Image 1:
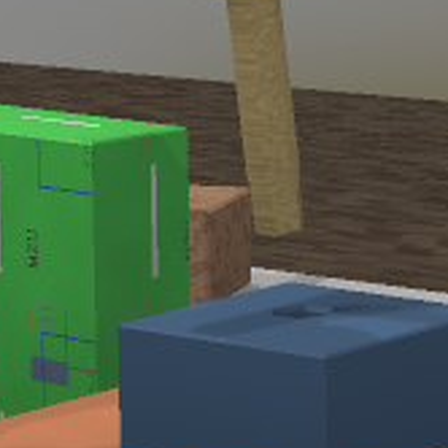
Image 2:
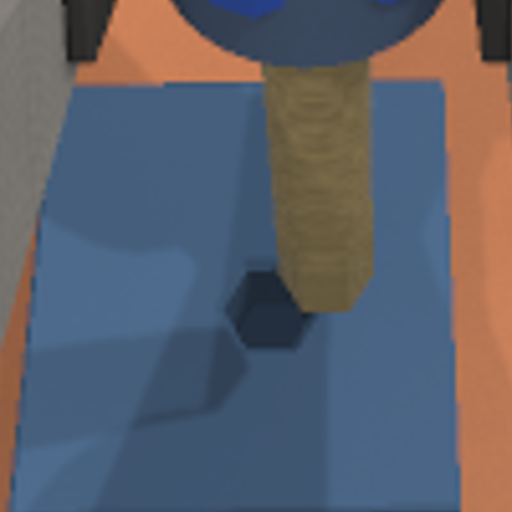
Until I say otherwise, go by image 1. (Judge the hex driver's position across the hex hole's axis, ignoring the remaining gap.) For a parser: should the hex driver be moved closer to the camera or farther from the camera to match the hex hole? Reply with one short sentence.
It should be moved closer to the camera.

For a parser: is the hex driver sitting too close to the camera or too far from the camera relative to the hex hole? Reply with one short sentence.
It is too far from the camera.

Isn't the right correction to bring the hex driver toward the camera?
Yes

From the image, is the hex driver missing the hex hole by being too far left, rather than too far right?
Yes

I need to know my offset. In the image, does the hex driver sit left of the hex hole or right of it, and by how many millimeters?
Left of it, 3.6 mm

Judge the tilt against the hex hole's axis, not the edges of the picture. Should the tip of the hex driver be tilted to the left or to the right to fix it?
The tip should be tilted to the left.

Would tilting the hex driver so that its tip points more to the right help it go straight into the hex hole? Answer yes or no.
no

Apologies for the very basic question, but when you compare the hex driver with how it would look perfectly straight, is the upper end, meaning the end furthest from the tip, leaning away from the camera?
No

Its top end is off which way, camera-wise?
Toward the camera.

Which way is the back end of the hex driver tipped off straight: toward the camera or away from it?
The back end is tipped toward the camera.
